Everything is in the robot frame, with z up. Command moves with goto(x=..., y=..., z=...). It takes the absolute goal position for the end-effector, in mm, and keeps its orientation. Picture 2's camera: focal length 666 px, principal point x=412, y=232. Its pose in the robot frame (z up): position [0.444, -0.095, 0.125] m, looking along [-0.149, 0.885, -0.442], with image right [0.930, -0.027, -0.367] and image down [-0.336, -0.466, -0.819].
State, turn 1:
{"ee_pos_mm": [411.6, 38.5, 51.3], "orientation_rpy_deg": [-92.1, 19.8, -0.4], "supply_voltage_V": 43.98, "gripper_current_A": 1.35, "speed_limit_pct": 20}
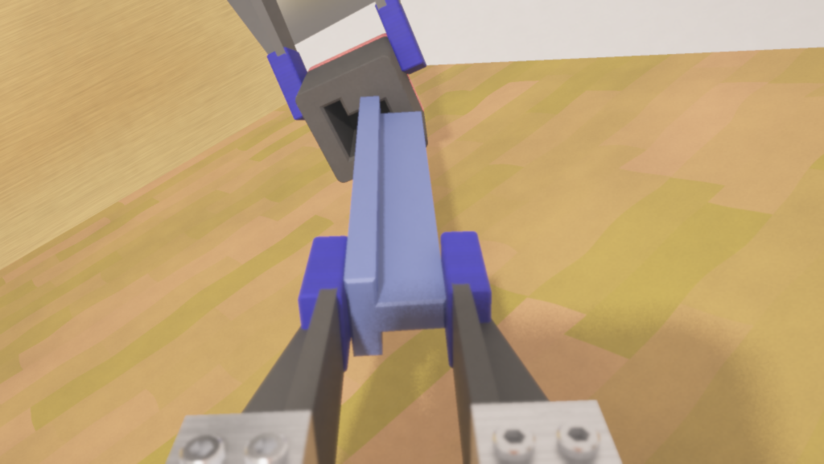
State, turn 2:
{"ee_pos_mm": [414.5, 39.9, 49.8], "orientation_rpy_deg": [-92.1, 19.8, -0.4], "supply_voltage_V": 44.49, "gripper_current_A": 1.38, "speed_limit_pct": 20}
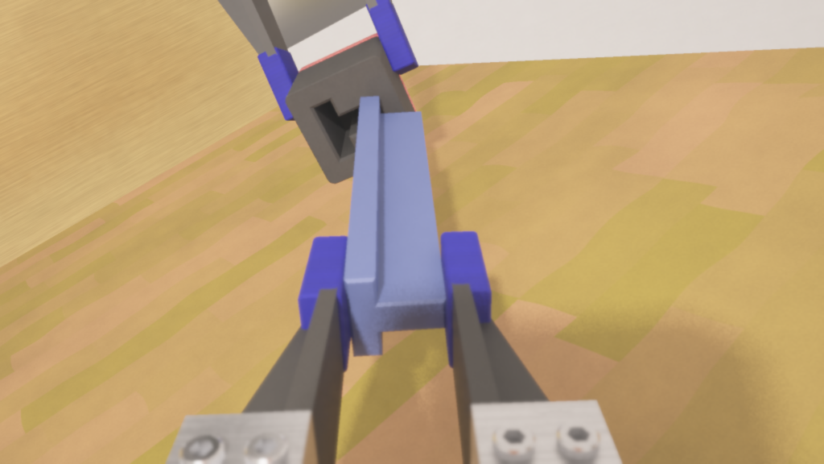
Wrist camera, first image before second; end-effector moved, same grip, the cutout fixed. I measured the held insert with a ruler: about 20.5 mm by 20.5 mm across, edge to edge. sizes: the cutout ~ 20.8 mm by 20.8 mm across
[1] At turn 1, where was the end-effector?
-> [411.6, 38.5, 51.3]
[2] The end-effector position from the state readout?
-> [414.5, 39.9, 49.8]
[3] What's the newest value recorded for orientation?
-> [-92.1, 19.8, -0.4]
